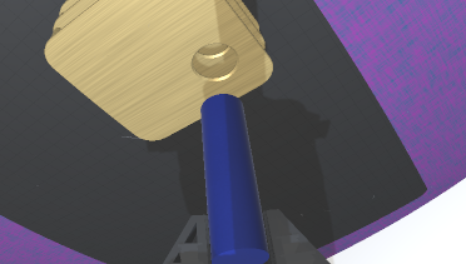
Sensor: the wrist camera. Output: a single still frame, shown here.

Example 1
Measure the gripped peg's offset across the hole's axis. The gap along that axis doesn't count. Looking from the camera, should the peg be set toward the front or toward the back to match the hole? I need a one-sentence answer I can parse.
It should be set toward the front.

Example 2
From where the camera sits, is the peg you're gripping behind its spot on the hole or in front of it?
Behind

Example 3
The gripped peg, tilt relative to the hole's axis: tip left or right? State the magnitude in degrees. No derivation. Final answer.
2° right

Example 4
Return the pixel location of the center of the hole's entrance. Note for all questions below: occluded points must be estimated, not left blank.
(215, 62)

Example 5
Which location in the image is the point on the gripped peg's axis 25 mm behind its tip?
(227, 156)

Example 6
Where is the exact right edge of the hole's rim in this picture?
(237, 59)

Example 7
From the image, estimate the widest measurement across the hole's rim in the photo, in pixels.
44

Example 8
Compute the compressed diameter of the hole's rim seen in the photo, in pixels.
34

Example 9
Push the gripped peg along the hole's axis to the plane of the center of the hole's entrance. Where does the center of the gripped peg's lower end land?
(215, 72)

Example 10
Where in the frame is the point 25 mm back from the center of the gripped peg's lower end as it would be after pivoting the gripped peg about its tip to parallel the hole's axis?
(230, 156)

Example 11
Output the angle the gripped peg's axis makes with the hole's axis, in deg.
2
